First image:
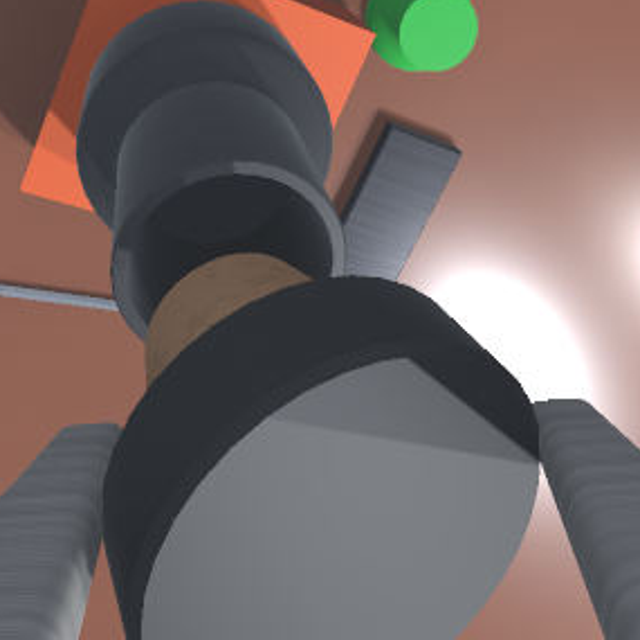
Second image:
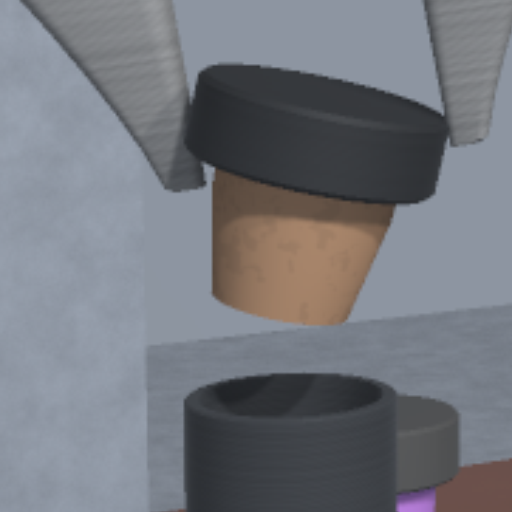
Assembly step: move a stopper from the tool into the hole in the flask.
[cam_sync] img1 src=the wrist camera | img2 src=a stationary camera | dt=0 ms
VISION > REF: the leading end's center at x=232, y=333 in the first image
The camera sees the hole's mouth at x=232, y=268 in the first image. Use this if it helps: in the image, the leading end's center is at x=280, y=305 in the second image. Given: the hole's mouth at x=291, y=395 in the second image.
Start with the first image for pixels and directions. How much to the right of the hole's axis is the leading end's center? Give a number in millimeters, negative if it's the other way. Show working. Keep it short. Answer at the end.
Leading end at x=232, y=333, hole at x=232, y=268
Gap along the axis ≈ 15.5 mm
Pushed straight in, it lands at x=221, y=270
Its miss has a component of 11.6 px left
Scale that way ≈ 6.8 px/mm
Offset = 11.6 / 6.8 = 1.7 mm
Answer: -1.7

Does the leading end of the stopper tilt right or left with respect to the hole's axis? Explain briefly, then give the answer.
Leading end at x=232, y=333
30 mm back along its center line: x=330, y=499
If it were straight, that would be at x=265, y=520
The difference has a component of 69.0 px right
At about 10.46 px/mm, that's 69.0 / 10.46 = 6.6 mm
Its back end leans asin(6.6 / 30) = 13° that way, so its leading end points left
Answer: Left
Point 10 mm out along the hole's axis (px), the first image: x=240, y=306
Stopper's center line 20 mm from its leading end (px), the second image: x=305, y=190
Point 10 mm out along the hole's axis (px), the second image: x=290, y=337
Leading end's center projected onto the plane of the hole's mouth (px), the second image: x=281, y=395
